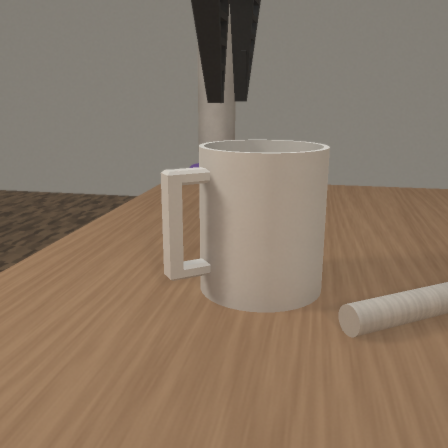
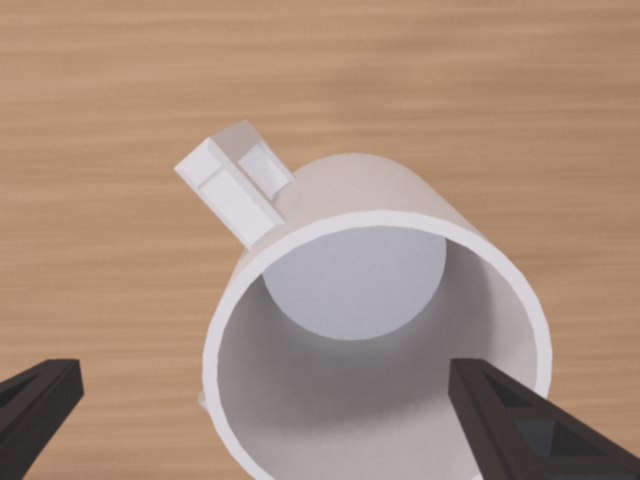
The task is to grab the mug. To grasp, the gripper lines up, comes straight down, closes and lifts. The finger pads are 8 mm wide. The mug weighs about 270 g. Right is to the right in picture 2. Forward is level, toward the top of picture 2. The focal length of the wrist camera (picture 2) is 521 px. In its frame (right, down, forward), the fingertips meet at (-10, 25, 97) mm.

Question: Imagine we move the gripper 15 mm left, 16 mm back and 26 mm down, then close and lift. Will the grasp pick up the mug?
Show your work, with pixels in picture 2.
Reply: Open fingertips: (75, 377) and (357, 377)
Their height above the table: 103 mm
Way in: clear.
Between the pads: nothing. They close 3 mm short of it.
Answer: No
